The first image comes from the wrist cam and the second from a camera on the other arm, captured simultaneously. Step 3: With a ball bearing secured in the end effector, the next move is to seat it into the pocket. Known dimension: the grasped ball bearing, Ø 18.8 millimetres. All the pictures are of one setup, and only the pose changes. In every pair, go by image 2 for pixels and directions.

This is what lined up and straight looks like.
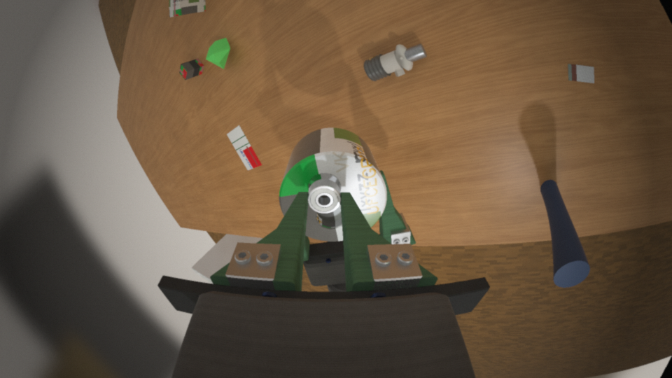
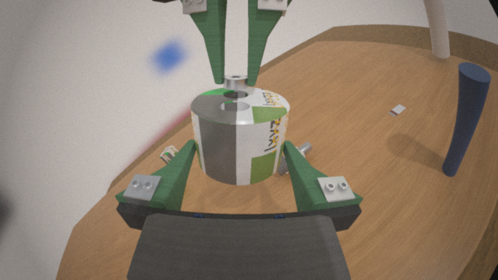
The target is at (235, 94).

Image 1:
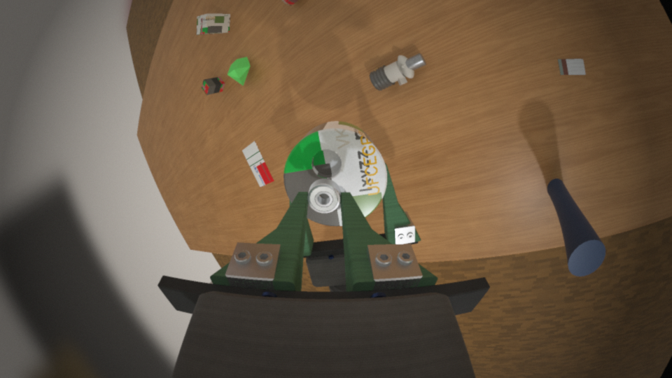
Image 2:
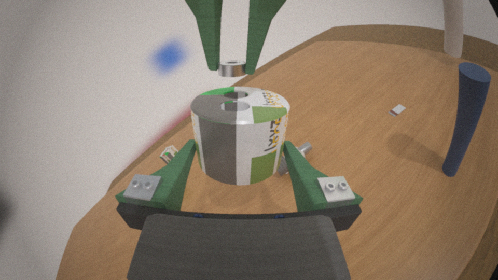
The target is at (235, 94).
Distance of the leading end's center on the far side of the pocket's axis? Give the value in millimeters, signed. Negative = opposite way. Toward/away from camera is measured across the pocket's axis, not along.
-12

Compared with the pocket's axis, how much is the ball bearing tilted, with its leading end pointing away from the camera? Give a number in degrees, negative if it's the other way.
3

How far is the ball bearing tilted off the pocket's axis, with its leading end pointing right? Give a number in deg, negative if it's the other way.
1
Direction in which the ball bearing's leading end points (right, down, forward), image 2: [0.00, 0.81, 0.59]

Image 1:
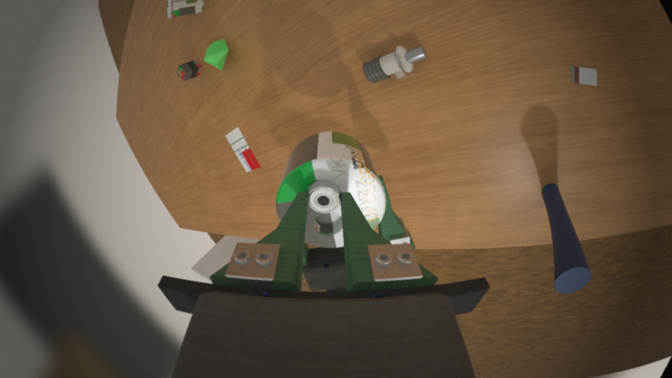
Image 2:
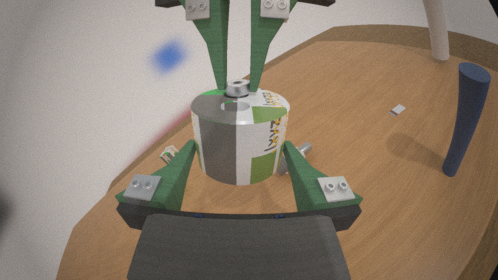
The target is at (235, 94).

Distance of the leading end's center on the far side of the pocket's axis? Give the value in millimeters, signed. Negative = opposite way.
1

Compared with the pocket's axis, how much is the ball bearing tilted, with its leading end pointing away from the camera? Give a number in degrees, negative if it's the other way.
3

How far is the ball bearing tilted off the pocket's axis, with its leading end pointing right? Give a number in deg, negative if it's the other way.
7
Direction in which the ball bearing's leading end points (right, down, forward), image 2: [0.09, 0.81, 0.58]

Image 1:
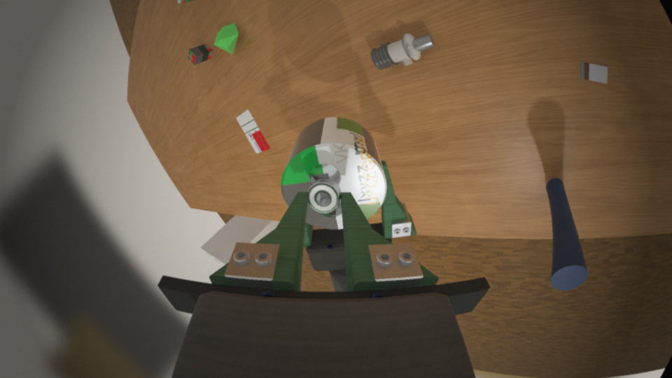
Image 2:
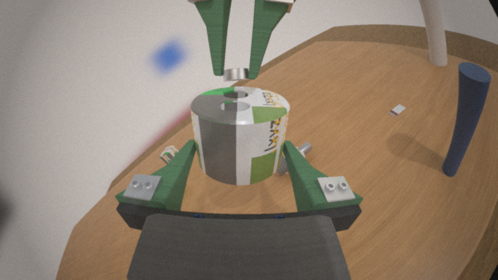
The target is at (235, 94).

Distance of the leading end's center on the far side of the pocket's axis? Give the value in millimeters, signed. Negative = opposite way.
-3

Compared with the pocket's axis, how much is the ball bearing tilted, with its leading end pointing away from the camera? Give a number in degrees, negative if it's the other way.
-17

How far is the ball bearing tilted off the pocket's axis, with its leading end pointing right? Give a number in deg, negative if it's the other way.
6
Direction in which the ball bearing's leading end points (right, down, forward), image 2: [0.09, 0.95, 0.29]

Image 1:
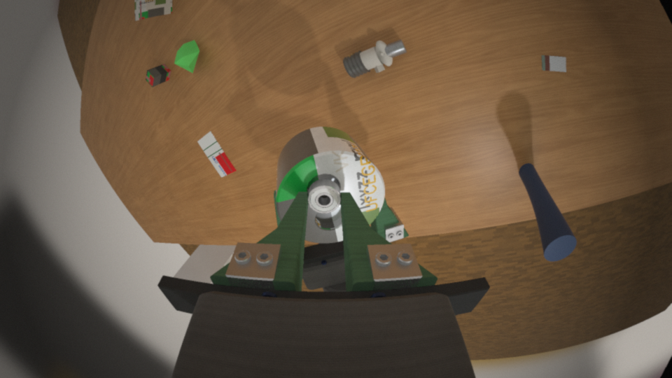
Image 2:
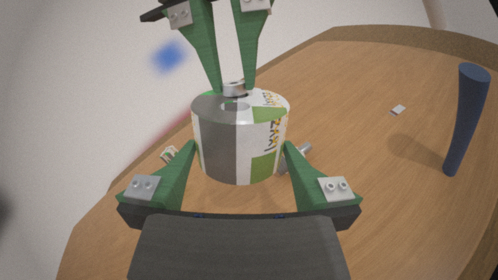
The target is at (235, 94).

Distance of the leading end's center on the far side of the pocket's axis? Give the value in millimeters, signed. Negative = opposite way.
-2

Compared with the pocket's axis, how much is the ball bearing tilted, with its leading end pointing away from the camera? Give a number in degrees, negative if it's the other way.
-2

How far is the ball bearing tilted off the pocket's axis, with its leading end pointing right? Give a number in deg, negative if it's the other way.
9
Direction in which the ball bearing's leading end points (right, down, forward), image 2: [0.14, 0.84, 0.52]
